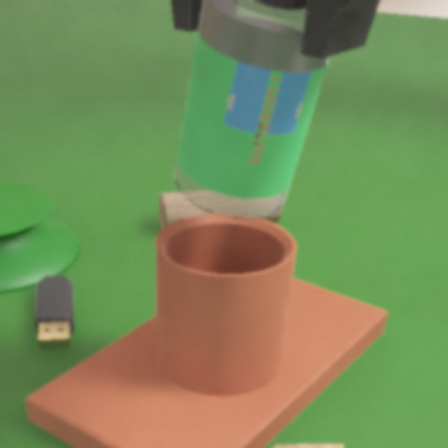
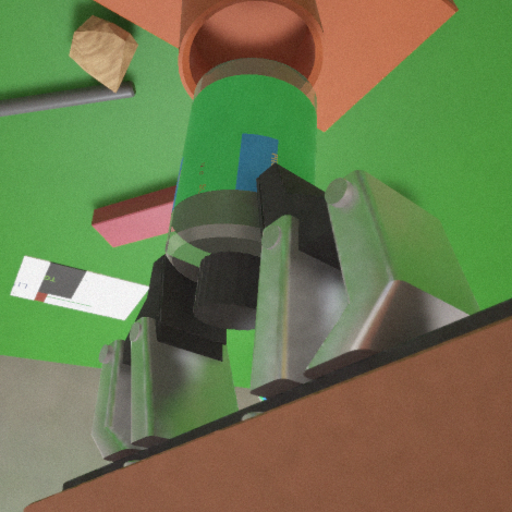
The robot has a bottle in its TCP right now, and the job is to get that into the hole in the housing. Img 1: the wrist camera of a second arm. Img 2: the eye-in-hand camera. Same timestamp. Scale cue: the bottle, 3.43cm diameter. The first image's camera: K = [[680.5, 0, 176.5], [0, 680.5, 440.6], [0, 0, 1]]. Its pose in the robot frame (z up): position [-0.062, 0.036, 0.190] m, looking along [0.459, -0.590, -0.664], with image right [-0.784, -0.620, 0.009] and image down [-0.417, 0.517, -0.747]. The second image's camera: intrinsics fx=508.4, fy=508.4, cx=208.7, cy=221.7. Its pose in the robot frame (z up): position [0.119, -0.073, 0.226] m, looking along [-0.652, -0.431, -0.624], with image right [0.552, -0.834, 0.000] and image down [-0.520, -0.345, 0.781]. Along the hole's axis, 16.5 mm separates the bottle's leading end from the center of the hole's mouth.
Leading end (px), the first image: (228, 191)
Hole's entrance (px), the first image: (225, 242)
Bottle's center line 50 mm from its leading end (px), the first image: (273, 4)
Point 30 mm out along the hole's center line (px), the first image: (231, 144)
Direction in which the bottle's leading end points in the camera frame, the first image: [-0.16, 0.64, 0.75]
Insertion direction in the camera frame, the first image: [-0.01, 0.75, 0.66]
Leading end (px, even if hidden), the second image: (255, 100)
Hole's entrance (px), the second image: (252, 65)
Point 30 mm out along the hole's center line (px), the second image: (258, 132)
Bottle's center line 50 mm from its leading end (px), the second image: (237, 261)
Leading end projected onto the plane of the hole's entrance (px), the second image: (252, 65)
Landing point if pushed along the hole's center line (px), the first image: (225, 242)

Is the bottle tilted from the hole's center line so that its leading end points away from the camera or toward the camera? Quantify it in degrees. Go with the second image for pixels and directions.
Toward, 8.3°

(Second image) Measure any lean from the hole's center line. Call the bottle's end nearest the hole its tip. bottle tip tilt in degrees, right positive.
8.5

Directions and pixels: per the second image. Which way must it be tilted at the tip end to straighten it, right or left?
left

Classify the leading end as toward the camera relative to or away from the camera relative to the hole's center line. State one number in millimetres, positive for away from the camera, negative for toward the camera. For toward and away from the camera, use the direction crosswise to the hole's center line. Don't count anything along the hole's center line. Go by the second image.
0

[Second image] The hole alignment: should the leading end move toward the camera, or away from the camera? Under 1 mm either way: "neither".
neither

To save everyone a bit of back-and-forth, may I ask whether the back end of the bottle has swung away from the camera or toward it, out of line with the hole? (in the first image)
Toward

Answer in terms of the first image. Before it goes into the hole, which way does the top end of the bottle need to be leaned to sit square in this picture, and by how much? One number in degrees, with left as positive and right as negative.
9.3°

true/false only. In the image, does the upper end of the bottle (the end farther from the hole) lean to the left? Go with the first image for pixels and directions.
false
